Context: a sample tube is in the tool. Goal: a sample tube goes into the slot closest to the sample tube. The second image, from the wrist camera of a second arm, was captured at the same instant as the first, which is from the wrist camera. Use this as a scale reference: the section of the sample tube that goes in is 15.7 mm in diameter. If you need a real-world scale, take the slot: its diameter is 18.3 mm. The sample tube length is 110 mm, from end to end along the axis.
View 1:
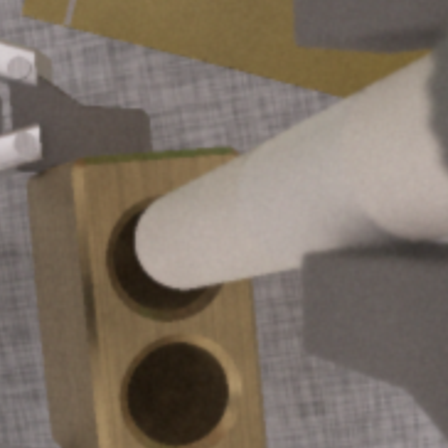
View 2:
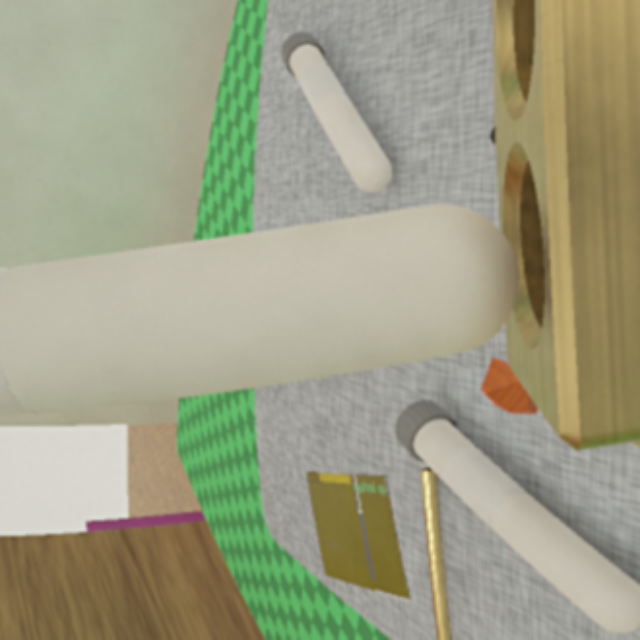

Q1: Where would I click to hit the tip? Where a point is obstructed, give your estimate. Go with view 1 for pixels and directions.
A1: [170, 245]

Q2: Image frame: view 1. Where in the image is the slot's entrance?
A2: [168, 258]

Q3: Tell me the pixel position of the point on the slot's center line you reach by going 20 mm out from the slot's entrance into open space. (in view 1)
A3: [206, 261]

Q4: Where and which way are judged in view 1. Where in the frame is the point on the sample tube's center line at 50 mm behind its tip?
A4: [285, 204]

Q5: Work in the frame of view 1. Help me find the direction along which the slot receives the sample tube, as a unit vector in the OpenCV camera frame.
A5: [-0.31, 0.10, 0.95]

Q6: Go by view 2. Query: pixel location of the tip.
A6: [515, 266]

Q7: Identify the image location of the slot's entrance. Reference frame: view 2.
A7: [521, 245]

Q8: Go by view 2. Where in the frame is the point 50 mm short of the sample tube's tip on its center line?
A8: [64, 335]

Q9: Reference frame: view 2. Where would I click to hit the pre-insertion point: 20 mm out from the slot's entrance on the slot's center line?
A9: [329, 256]

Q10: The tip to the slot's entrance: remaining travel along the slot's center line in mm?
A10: 0.6 mm

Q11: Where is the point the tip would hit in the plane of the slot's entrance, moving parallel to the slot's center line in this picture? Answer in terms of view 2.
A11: [521, 265]

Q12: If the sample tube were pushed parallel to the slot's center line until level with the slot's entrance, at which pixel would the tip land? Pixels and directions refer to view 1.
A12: [169, 245]

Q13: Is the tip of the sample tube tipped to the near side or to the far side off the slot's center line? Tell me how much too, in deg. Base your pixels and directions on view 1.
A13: far side, 1°

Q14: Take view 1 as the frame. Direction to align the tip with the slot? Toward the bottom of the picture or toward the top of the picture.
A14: down

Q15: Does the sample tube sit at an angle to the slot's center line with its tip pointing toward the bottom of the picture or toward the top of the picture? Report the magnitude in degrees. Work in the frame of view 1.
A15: down, 6°

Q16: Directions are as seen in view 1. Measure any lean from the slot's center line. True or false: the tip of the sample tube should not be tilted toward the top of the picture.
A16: False

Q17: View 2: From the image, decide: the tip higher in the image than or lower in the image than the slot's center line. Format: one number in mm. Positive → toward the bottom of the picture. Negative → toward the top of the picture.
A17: 2.1

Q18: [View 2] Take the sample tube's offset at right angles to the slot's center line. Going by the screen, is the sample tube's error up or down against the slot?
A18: The error is down on the screen.
